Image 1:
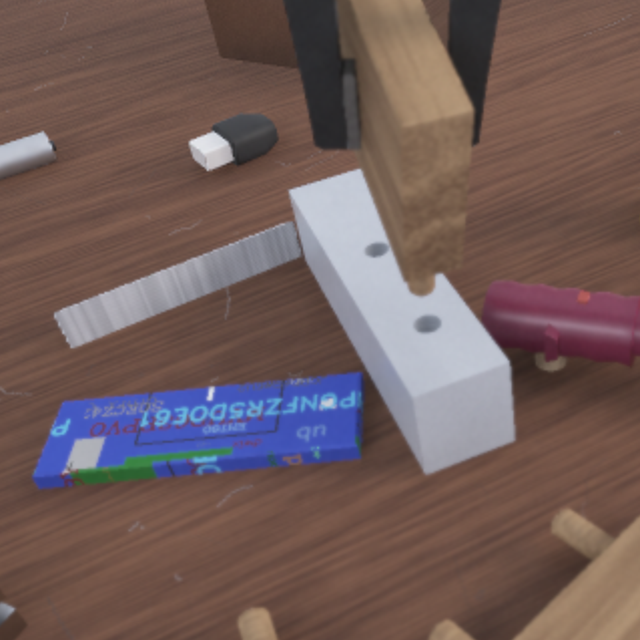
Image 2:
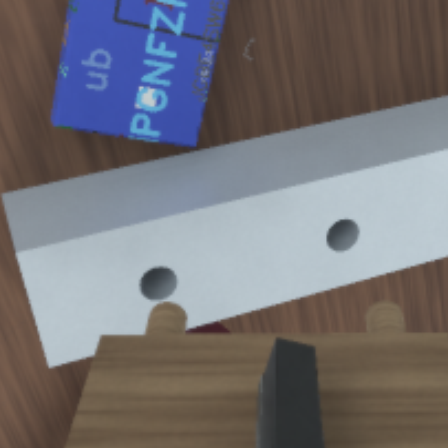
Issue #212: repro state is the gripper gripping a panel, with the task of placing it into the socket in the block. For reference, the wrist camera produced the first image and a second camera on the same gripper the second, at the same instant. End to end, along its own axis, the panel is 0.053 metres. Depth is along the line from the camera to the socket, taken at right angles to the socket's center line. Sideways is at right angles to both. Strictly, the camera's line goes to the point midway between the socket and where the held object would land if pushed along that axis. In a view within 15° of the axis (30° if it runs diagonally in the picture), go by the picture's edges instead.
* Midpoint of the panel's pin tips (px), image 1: (397, 225)
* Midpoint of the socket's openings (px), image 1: (400, 284)
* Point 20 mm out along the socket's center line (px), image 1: (387, 206)
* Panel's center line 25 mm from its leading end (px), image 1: (394, 139)
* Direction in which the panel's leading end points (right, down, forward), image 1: [-0.02, 0.45, 0.89]
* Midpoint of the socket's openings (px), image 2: (253, 258)
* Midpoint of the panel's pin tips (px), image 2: (276, 314)
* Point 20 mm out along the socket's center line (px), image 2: (298, 319)
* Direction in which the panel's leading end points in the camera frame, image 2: [-0.03, -0.52, 0.85]
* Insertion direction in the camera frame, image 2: [-0.38, -0.48, 0.79]
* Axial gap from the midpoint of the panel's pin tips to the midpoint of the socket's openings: 16 mm
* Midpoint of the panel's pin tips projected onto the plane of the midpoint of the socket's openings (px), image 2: (242, 266)
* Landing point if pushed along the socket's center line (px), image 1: (407, 288)

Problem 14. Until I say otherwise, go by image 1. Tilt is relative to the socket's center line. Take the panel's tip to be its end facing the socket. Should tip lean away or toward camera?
toward

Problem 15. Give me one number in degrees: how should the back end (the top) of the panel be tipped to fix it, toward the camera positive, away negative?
-20°

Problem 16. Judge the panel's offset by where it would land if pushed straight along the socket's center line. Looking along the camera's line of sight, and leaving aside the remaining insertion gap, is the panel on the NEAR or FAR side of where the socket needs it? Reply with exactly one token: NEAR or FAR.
NEAR

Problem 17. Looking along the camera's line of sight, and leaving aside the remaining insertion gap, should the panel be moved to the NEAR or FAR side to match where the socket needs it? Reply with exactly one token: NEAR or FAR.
FAR

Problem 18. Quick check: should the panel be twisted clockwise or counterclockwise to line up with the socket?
counterclockwise

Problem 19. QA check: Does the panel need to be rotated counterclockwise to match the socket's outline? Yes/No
Yes

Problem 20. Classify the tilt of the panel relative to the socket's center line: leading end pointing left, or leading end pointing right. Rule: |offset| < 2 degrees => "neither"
Left

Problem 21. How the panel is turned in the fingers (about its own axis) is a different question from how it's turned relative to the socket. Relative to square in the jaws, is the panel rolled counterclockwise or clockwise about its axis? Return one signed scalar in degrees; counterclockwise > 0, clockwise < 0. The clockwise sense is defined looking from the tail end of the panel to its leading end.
16
